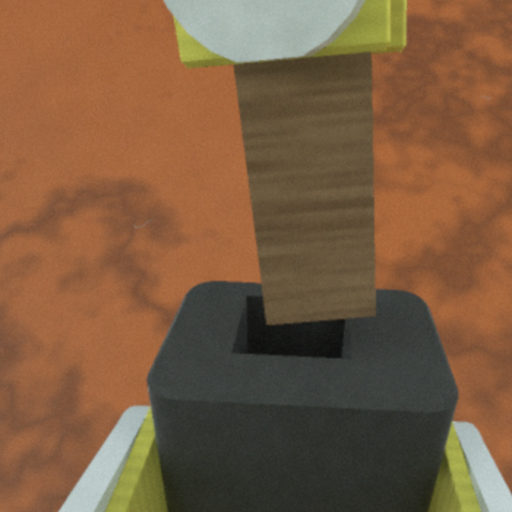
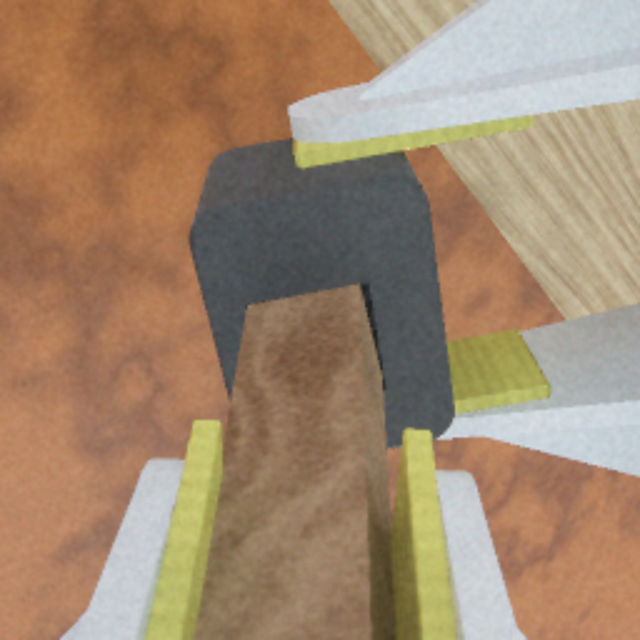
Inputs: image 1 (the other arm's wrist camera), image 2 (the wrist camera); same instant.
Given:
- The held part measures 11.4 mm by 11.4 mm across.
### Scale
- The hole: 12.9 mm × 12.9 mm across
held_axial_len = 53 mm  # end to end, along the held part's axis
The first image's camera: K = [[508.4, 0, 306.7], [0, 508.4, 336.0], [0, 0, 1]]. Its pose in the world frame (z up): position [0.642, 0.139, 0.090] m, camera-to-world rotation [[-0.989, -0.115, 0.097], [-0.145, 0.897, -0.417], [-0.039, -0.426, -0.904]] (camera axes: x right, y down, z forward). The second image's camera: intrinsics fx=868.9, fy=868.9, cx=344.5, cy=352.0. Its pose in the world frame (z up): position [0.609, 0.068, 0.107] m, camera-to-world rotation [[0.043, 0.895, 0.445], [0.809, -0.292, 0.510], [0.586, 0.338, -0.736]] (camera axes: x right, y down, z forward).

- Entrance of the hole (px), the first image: (294, 324)
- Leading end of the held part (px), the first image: (318, 298)
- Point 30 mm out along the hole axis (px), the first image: (305, 26)
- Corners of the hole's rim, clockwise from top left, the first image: (246, 295), (347, 300), (352, 359), (231, 353)
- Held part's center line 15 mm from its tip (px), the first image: (308, 160)
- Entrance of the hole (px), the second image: (318, 348)
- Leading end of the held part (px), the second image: (316, 341)
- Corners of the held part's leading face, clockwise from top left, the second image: (247, 305), (360, 283), (382, 376), (276, 395)
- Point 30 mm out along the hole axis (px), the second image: (334, 521)
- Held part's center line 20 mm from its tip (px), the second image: (310, 474)
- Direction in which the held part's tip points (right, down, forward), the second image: [0.00, -0.56, 0.83]
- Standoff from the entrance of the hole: 3.7 mm
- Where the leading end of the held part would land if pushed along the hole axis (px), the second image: (315, 326)
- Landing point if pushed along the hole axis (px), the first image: (316, 326)

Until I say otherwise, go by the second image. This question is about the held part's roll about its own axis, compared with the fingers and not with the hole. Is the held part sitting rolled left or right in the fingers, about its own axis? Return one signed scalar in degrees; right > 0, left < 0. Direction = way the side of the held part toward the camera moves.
-16

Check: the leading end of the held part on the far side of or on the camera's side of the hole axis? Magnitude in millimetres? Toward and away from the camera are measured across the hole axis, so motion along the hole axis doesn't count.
2.6 mm to the camera's side

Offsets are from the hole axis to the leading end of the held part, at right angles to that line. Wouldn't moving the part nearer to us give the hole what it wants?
No

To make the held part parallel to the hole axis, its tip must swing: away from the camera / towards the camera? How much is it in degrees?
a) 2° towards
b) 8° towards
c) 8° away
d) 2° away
c

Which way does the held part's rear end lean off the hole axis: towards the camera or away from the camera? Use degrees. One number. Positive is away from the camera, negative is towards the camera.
8
